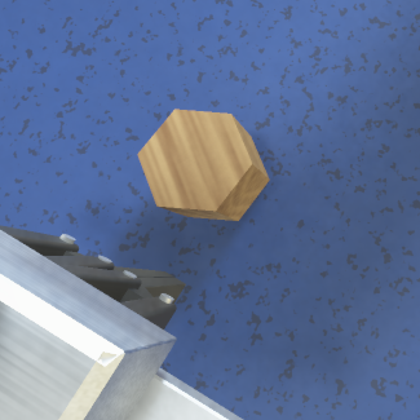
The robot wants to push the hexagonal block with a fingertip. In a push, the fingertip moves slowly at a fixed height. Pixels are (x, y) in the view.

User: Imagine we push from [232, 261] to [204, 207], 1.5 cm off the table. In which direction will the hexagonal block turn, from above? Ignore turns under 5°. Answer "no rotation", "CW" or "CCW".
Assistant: CW

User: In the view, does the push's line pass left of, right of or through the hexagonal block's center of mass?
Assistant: Left of it

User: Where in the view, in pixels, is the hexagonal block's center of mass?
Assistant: [208, 168]
